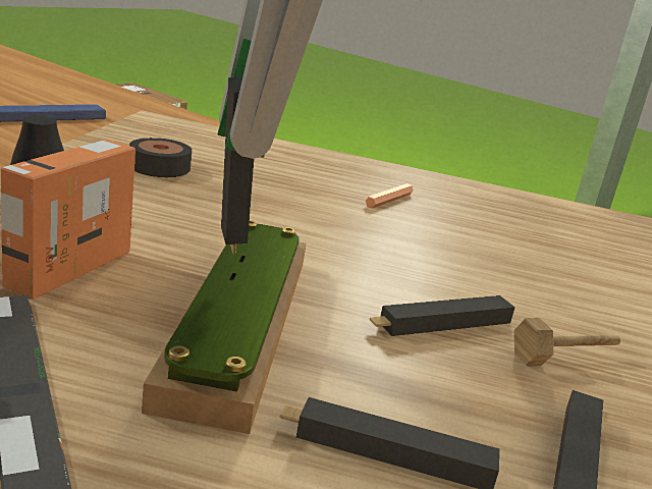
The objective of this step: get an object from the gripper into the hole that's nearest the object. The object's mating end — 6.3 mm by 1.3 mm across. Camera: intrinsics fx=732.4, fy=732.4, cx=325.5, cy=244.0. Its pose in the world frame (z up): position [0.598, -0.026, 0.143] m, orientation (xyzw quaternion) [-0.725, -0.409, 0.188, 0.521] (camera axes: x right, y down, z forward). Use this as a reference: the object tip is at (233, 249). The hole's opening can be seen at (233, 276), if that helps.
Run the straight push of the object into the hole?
Not yet. Swing the object's top 2° right and 14° to the far side, pivoting on its tip. Twist it 23° clockwise, as seen from its top. Move the object 1 mm right and 1 mm to the near side. Then push it straight in.
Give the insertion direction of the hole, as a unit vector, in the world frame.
[0.00, 0.00, -1.00]
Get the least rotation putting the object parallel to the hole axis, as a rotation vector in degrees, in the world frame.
[-9, -10, 0]
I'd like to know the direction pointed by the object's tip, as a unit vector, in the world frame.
[-0.17, 0.16, -0.97]
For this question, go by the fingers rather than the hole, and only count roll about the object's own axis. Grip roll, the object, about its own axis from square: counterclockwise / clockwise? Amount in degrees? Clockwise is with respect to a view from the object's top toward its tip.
Unclear from this view: somewhere between 5° clockwise and 24° counterclockwise. A closer look or another angle would help.
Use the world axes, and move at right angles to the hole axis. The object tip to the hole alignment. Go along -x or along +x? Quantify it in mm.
+x, 1 mm
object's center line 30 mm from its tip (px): (237, 182)
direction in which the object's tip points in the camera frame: [-0.13, 0.79, 0.59]
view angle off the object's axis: 52°
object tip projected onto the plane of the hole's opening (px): (230, 275)
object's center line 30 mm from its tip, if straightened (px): (241, 174)
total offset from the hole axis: 1 mm
